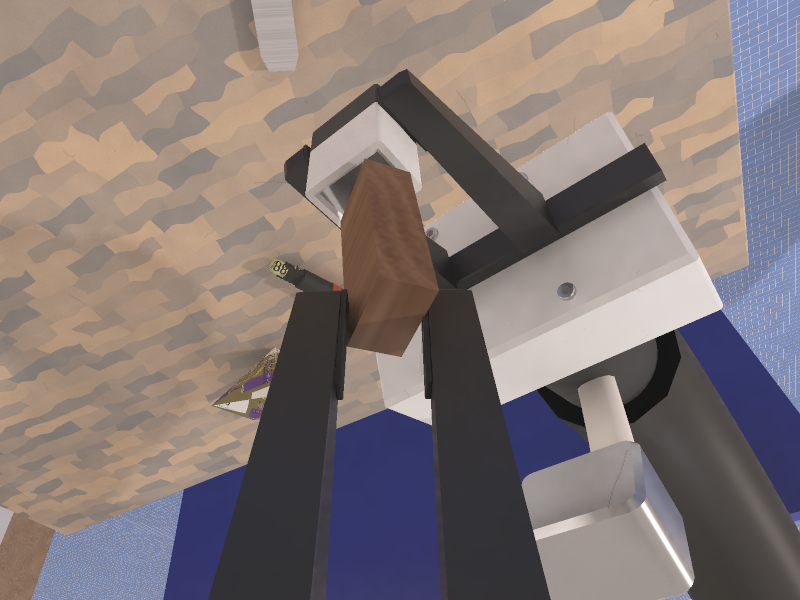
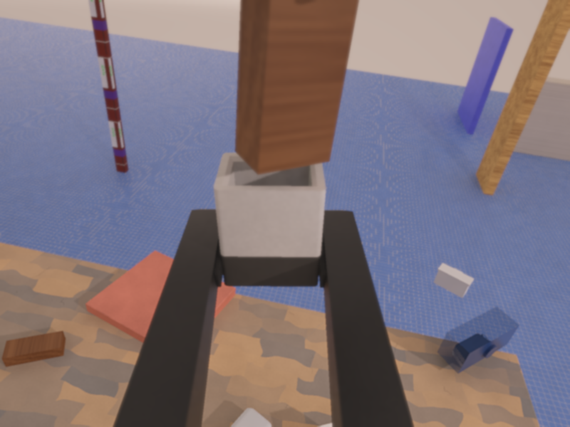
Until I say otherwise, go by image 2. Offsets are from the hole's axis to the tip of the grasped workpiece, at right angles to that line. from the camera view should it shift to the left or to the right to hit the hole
to the left
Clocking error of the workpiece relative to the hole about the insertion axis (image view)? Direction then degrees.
CCW 30 deg
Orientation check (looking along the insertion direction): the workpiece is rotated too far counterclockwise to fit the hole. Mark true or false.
True
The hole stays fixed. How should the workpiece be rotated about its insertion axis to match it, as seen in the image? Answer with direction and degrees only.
clockwise 30 degrees
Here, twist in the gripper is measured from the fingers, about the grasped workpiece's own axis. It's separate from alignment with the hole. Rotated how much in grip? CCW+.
-22°
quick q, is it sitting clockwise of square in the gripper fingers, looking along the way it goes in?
yes
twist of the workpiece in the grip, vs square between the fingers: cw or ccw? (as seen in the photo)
cw
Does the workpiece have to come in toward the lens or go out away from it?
out
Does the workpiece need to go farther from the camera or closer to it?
Farther from the camera, by 0.8 mm.
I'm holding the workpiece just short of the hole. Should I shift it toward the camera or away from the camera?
I should shift it away from the camera.
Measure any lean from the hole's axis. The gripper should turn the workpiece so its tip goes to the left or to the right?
So the tip goes to the right.
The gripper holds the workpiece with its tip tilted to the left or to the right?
The tip is tilted to the left.
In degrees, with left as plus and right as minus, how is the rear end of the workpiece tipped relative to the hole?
-5°
